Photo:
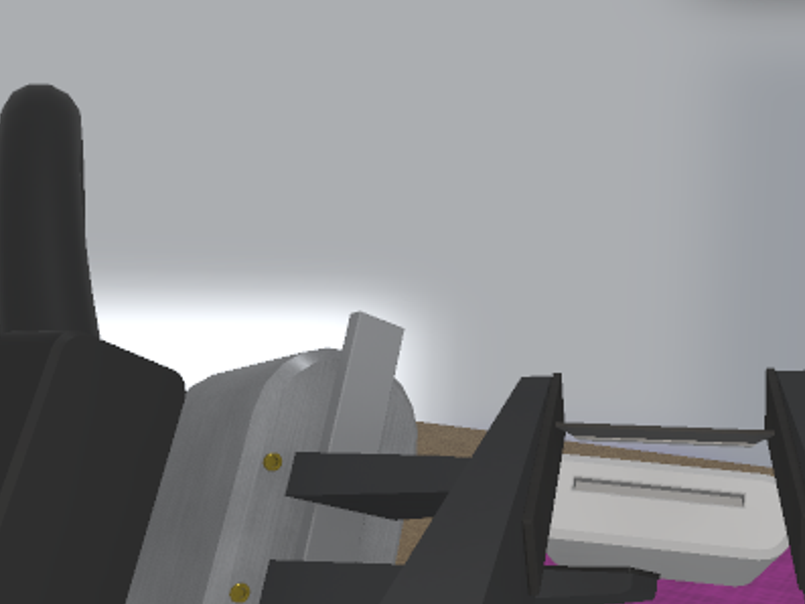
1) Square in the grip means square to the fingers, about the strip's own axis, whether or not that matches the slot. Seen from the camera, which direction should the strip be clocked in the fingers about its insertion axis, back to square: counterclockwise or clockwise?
counterclockwise
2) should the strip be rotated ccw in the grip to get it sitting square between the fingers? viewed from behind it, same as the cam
yes
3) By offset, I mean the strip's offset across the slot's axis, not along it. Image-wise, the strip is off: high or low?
High
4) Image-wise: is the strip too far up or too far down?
Too far up
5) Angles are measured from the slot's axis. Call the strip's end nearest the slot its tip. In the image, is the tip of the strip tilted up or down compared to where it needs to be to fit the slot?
up
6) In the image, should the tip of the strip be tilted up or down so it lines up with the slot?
down
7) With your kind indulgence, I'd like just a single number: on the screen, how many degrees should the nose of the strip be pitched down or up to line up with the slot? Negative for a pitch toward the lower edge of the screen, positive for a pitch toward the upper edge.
-11°
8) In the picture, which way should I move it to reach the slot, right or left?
left
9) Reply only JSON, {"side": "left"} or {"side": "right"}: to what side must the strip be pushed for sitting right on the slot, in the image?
{"side": "left"}
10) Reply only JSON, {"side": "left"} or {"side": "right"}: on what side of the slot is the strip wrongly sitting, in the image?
{"side": "right"}
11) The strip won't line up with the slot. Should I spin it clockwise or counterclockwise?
Spin it 3° clockwise.
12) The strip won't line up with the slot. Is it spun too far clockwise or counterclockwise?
It's spun 3° too far counterclockwise.
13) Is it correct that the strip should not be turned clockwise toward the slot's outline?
No
